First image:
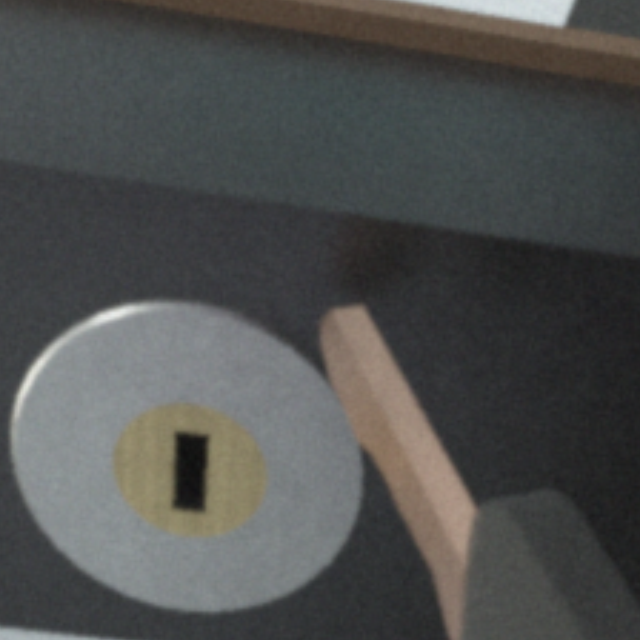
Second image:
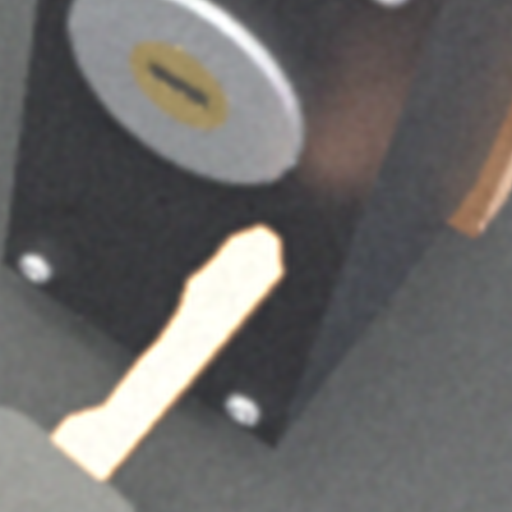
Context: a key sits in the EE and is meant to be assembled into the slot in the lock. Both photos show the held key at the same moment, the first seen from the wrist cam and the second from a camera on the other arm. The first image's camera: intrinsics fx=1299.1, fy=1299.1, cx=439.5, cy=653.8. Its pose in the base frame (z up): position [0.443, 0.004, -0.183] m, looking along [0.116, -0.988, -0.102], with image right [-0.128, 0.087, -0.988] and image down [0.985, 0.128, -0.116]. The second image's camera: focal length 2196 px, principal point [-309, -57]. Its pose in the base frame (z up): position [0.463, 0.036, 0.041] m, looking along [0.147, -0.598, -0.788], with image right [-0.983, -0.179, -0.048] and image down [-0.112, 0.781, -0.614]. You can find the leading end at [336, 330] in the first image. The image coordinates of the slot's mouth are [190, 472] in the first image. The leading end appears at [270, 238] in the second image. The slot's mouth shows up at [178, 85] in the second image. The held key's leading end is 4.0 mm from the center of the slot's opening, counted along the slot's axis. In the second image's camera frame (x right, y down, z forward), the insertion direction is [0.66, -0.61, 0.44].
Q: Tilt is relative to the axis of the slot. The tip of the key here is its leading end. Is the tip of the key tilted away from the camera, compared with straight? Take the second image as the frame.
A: No
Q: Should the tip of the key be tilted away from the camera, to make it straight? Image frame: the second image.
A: Yes
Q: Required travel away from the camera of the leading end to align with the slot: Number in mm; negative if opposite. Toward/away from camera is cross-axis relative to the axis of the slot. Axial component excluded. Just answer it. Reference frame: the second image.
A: -7.1
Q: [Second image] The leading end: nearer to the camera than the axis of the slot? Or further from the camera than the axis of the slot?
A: further
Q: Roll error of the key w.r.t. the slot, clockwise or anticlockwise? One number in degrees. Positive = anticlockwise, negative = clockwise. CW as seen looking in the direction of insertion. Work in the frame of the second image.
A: 7
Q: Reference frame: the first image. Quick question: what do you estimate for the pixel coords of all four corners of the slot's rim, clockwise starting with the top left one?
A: [174, 430], [209, 434], [205, 513], [171, 509]
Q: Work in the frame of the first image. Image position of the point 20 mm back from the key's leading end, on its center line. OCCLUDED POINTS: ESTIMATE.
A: [416, 484]
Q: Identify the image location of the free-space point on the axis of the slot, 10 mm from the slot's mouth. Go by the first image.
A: [172, 534]
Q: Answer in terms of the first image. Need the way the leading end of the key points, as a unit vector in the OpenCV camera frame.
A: [-0.32, -0.69, 0.65]
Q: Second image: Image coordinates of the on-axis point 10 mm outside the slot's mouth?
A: [129, 141]
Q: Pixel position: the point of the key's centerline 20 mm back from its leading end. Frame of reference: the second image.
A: [158, 368]
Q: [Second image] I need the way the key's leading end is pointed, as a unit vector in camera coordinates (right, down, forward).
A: [0.67, -0.73, 0.11]
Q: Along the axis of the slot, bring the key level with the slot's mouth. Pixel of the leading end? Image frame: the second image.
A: [289, 214]
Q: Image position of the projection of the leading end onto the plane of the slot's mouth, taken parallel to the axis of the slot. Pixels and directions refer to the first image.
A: [339, 309]
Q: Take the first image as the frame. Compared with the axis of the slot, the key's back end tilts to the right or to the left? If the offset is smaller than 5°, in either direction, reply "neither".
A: right
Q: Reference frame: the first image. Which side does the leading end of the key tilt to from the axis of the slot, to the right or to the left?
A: left
